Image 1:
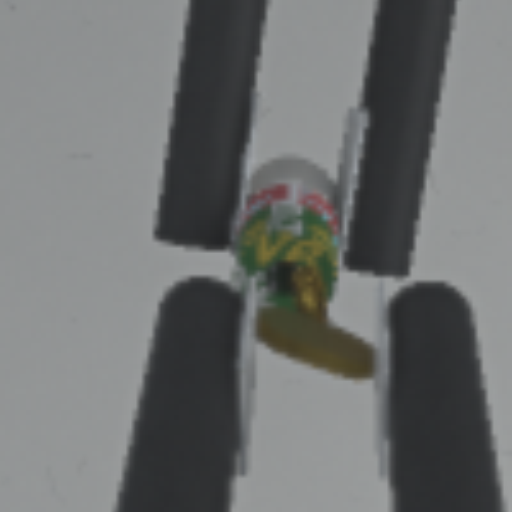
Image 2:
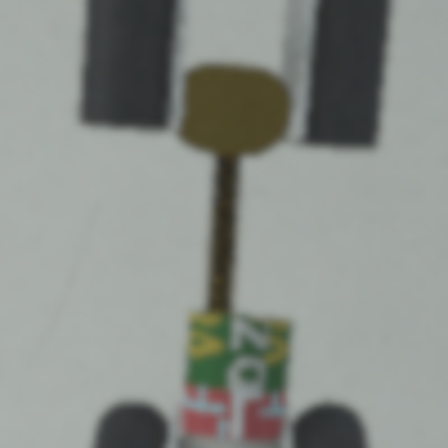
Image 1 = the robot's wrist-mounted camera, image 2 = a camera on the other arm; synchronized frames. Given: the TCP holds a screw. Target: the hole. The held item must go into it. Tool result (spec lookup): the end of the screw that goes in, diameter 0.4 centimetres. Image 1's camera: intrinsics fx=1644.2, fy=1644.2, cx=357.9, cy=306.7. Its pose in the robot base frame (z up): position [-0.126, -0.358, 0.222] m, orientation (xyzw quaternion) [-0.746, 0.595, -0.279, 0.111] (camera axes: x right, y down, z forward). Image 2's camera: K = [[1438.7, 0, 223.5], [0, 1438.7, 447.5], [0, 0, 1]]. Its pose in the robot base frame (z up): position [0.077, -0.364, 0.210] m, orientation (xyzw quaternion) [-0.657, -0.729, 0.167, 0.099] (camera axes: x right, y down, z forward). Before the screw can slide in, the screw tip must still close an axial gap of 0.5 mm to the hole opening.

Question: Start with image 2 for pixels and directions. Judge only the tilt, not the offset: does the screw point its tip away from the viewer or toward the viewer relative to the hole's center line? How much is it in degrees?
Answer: Away, 11°

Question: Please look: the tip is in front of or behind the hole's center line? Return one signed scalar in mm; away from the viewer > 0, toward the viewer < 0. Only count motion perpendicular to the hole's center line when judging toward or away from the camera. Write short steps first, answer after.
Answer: Image 2: tip at [219, 311], hole at [241, 316]
Image 1: tip at [308, 279], hole at [285, 278]
Let g be the gap along the axis, d the offset away from image 2's camera, and s the offset to the right in image 2
s ≈ -2.9 mm
In image 2 it looks 0.4 mm out along the axis: 1.0 g + 0.04 d = 0.4
In image 1 it looks -0.2 mm out along the axis: 0.46 g + 0.88 d - 0.11 s = -0.2
Solving: g = 0.4 mm, d = -0.8 mm
=> -0.8

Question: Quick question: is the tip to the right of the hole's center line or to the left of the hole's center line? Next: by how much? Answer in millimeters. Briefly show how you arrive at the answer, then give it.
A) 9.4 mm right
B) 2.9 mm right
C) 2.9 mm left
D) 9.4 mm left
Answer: Tip at [219, 311], hole at [241, 316]
Gap along the axis ≈ 0.5 mm
Pushed straight in, it lands at [218, 314]
Its miss has a component of 22.5 px to the left
Scale that way ≈ 7.77 px/mm
Offset = 22.5 / 7.77 = 2.9 mm
=> C
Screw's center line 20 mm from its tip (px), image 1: [314, 328]
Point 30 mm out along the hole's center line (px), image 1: [277, 398]
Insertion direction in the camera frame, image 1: [-0.01, -0.47, 0.88]
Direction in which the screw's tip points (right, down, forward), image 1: [-0.06, -0.31, 0.95]
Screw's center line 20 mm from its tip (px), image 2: [228, 153]
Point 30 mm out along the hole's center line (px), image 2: [259, 78]
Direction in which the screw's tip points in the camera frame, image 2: [-0.06, 0.95, 0.32]
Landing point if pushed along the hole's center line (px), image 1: [308, 277]

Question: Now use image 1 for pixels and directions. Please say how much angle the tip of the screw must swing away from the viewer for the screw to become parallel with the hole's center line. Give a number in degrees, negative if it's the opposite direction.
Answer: -10

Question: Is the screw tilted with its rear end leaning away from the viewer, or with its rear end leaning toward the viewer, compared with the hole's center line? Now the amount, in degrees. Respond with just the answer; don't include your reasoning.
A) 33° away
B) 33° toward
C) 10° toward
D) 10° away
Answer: C
